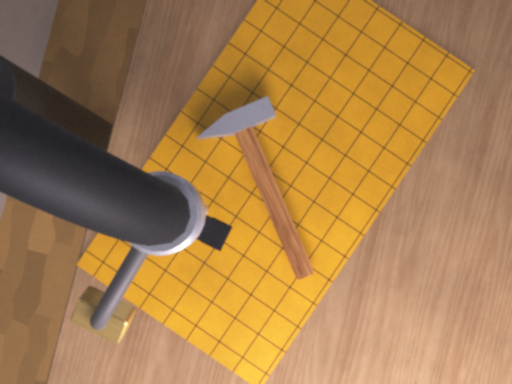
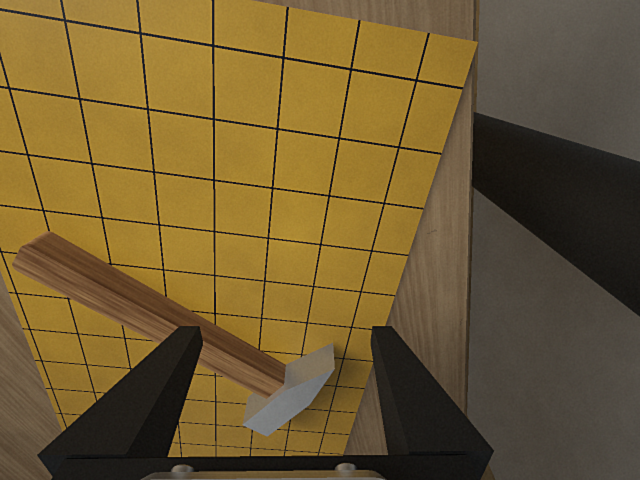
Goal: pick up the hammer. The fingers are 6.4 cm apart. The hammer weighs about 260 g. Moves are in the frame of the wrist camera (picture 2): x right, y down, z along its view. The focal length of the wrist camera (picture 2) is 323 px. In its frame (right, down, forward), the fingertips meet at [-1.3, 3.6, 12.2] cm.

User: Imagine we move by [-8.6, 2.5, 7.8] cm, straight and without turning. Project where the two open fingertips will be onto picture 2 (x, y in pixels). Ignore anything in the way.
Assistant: [107, 338] and [212, 338]

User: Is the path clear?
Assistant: No
